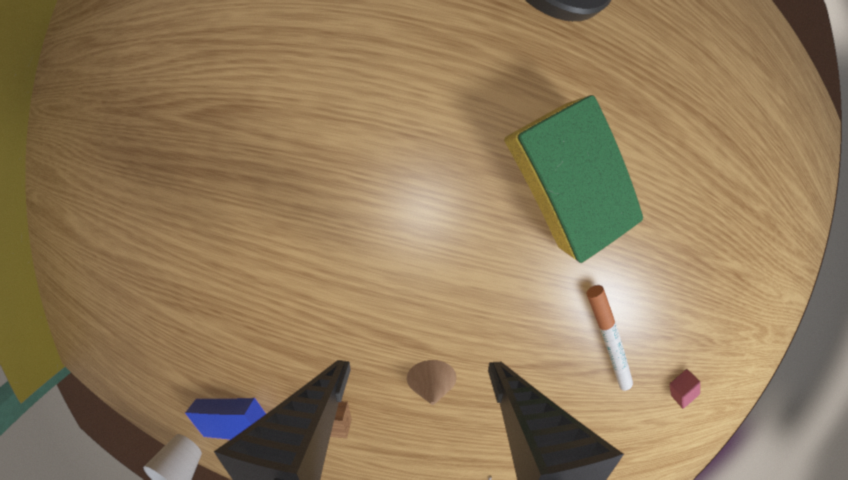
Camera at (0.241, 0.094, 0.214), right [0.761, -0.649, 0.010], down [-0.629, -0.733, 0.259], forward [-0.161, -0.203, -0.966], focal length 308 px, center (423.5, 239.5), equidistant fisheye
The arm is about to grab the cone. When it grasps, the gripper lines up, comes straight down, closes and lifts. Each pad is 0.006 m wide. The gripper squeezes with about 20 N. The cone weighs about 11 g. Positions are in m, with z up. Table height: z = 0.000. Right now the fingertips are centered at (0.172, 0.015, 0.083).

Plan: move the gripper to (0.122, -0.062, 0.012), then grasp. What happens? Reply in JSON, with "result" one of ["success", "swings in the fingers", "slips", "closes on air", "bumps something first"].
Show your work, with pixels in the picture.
Open fingertips: (391, 395) and (475, 394)
Their height above the table: 0.012 m
Way in: clear.
The fingers overlap it by 0.011 m from their tips.
They meet a corner or a slope.
That's too steep for friction to hold.
Answer: {"result": "slips"}

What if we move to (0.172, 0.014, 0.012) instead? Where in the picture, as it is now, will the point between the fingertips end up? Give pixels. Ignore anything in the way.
(419, 307)

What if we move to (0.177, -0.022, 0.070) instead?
(465, 384)

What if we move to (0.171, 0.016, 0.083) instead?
(415, 366)

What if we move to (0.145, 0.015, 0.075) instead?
(385, 380)
